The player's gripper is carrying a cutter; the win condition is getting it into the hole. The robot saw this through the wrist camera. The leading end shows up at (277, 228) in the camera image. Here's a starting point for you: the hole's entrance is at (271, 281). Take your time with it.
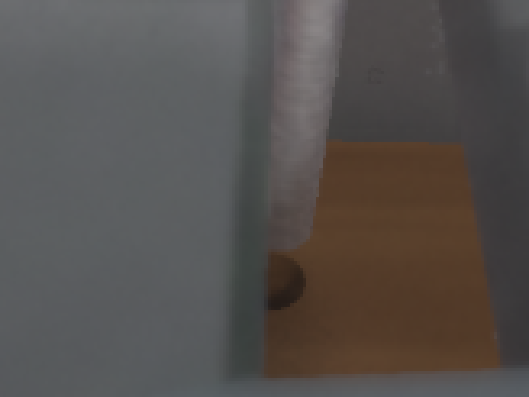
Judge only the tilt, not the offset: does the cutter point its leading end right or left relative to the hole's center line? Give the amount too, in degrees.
Left, 5.6°

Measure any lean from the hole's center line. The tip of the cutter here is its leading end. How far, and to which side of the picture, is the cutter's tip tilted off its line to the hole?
5.6° to the left

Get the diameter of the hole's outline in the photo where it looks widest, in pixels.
70 px

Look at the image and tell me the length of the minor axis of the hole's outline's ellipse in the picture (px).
56 px

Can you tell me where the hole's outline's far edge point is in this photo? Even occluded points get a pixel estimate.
(271, 253)

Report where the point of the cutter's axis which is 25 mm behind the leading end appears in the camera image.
(304, 43)

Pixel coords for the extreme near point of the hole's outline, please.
(270, 310)

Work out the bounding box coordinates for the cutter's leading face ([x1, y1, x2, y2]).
[251, 207, 304, 249]

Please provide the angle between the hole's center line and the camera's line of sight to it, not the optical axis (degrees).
42.5°

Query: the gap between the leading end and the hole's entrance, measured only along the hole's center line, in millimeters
7.7 mm

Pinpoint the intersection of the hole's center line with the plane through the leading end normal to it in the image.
(271, 228)

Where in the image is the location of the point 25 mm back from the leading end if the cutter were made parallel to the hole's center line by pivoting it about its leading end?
(279, 37)

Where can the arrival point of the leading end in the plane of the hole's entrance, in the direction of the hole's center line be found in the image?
(277, 281)
